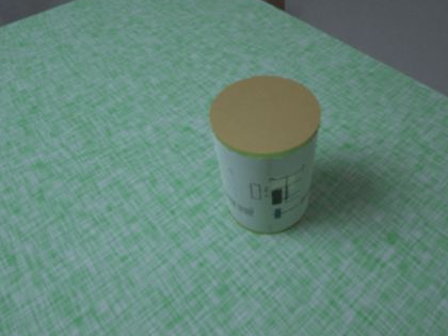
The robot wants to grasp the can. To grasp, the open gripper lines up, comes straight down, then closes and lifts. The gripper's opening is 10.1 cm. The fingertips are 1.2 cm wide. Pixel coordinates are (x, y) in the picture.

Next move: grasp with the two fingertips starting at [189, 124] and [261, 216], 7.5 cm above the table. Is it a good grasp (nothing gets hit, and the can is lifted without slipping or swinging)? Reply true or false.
false
